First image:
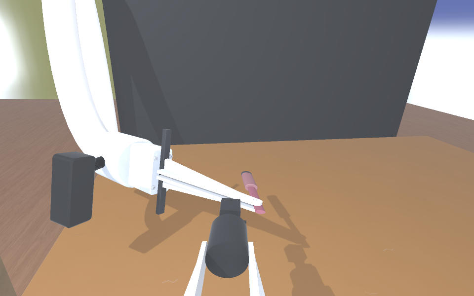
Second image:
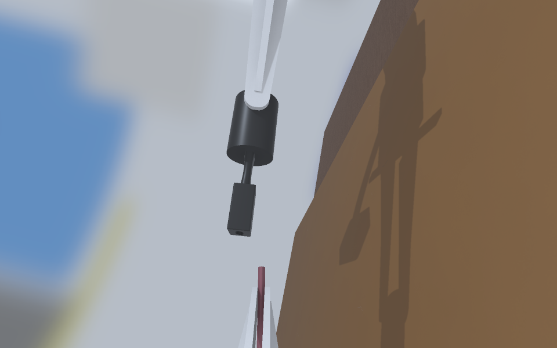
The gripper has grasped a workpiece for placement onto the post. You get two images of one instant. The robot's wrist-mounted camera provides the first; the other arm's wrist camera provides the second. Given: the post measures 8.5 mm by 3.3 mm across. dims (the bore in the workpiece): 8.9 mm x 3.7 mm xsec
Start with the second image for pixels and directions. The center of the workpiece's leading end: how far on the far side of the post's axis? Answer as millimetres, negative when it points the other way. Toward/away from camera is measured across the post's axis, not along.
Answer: -25.4
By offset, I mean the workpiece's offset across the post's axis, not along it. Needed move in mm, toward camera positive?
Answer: -25.4 mm
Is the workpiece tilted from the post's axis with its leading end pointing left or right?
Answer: Left
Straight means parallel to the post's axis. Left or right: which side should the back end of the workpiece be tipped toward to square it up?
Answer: Left
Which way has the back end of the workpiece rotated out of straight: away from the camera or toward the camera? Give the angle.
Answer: Toward the camera, 3°
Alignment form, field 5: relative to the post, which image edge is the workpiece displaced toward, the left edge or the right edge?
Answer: Left edge
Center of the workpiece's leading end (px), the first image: (230, 203)
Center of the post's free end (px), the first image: (260, 212)
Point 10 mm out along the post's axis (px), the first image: (262, 217)
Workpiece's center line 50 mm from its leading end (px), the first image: (228, 243)
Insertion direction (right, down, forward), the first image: [-0.06, -0.15, 0.99]
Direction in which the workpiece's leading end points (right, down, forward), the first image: [0.00, -0.24, 0.97]
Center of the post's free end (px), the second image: (261, 267)
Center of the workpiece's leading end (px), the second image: (239, 233)
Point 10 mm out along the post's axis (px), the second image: (262, 246)
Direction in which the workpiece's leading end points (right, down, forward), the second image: [-0.09, 0.93, -0.36]
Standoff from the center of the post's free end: 10.8 mm
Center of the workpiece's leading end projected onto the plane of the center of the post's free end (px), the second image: (238, 259)
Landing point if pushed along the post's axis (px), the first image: (230, 198)
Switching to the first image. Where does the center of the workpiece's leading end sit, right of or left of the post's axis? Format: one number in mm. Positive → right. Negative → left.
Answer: -21.4
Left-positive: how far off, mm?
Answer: 21.4 mm
